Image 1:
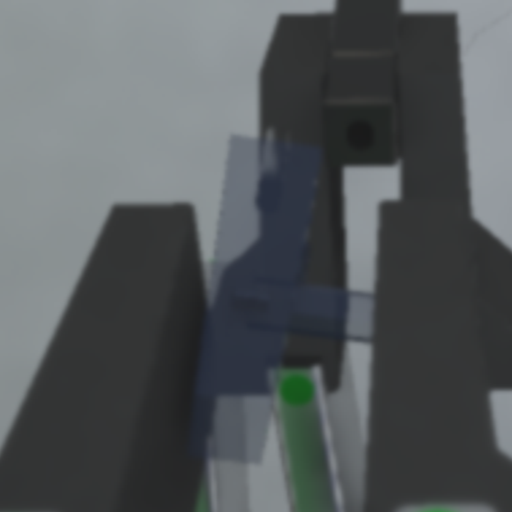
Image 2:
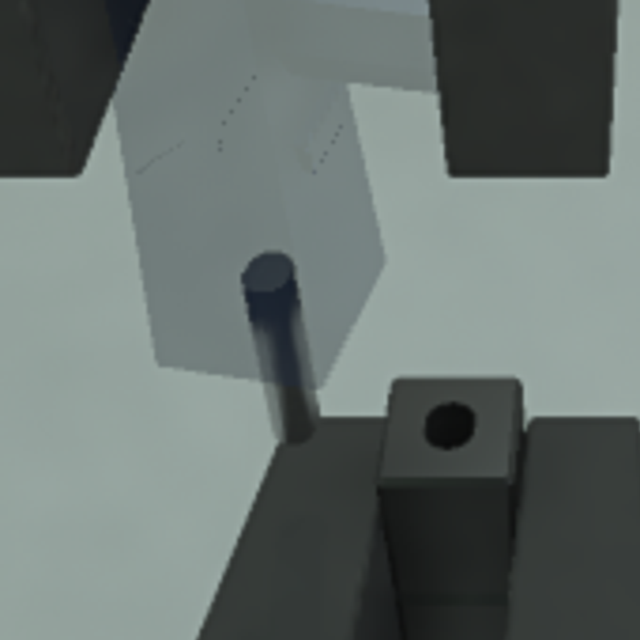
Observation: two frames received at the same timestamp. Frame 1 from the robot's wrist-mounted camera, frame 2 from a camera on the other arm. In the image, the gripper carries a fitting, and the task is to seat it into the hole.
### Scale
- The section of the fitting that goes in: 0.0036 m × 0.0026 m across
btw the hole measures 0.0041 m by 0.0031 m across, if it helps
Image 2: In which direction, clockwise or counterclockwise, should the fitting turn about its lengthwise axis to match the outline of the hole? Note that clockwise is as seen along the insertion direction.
counterclockwise

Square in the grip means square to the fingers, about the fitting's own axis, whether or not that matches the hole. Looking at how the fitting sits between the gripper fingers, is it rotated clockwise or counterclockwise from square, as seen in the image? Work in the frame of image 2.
Clockwise

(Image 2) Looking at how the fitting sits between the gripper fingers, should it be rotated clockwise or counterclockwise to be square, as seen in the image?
Counterclockwise

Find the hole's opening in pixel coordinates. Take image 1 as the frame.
(360, 135)

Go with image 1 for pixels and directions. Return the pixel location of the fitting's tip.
(278, 138)

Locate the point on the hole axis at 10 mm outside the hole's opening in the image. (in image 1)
(356, 186)

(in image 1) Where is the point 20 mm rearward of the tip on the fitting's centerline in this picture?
(260, 244)

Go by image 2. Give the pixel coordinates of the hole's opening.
(450, 425)

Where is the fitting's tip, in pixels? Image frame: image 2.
(297, 425)

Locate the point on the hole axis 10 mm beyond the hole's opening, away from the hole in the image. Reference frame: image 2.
(435, 303)

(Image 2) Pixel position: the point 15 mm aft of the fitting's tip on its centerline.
(259, 232)

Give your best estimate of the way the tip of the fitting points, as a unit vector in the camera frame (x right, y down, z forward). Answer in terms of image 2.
[-0.01, 0.73, 0.68]

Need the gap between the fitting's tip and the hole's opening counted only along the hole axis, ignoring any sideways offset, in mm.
0.2

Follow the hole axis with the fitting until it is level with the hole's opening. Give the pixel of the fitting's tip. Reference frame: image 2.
(297, 427)

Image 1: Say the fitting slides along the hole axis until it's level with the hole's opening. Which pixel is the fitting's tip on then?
(278, 137)

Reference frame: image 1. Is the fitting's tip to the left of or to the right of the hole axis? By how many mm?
9.2 mm left

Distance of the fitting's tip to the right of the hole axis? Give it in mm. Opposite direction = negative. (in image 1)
-9.2
